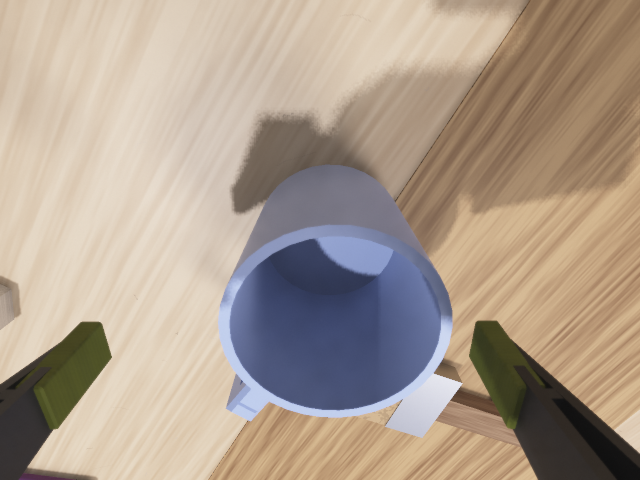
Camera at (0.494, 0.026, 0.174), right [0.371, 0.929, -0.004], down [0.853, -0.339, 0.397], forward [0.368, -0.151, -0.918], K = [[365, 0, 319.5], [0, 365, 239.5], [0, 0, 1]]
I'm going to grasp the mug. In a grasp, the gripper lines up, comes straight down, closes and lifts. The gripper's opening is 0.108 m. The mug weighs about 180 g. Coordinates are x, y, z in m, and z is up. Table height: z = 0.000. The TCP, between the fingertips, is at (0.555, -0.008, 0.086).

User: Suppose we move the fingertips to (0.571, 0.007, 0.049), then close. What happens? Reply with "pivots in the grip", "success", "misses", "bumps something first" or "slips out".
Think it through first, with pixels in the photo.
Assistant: Open fingertips: (213, 297) and (484, 296)
Their height above the table: 0.049 m
Way in: clear.
The fingers overlap it by 0.031 m from their tips.
Width at the pads: 0.072 m
Once gripped, the pads press on it head-on.
Weight: about 180 g
Center of mass: (322, 276), 0.004 m horizontally from the middle of where it's gripped
The pads can hold that.
Answer: success

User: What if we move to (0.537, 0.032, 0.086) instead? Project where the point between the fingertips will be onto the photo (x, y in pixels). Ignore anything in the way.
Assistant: (402, 238)

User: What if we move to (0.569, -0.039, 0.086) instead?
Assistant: (219, 399)

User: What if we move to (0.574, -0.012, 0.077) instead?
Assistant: (303, 368)
